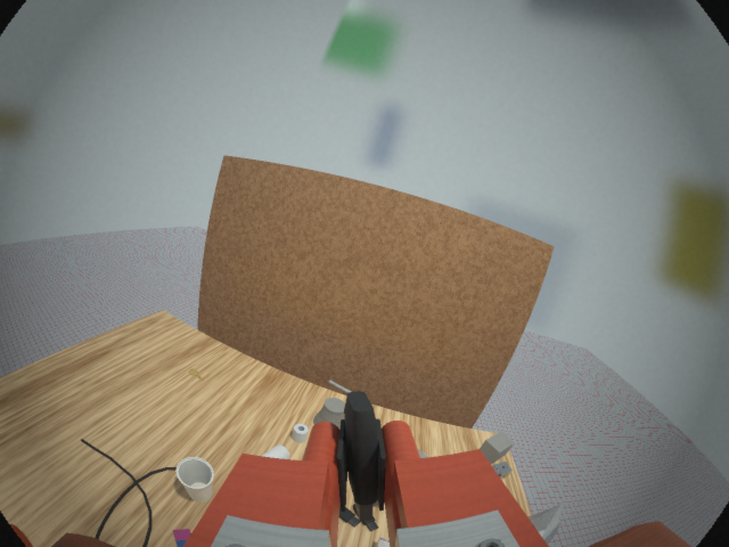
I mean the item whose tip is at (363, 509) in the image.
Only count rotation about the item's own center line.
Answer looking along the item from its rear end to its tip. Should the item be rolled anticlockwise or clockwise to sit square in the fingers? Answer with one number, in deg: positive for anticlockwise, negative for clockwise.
-11.1

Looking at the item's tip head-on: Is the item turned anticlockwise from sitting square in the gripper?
No

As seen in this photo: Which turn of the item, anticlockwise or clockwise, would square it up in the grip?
Clockwise
